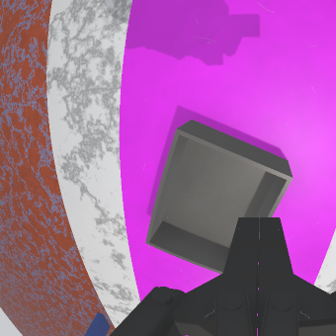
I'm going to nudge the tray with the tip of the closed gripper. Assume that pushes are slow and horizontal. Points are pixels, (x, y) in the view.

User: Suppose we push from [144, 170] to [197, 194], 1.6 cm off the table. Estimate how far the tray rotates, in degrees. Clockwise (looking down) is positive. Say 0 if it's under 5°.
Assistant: 0
